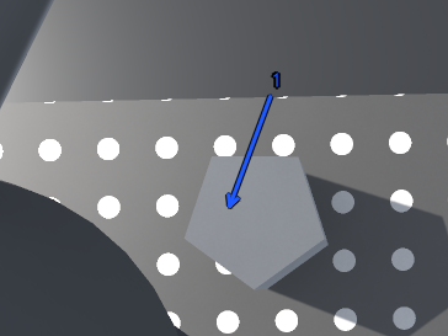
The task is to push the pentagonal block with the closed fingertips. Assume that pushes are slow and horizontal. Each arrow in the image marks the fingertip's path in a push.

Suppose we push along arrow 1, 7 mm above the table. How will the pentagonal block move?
It slides, and turns counterclockwise by about 30° (seen from above).

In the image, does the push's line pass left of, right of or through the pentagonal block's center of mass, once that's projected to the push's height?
Left of it

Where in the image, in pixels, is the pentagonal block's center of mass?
(261, 220)

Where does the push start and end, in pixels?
From (270, 96) to (229, 205)
